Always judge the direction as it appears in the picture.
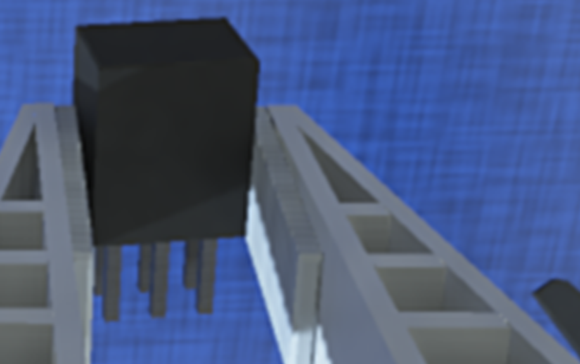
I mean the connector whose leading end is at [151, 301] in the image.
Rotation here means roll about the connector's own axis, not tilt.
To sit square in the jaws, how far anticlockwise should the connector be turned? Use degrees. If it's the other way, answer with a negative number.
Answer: -9
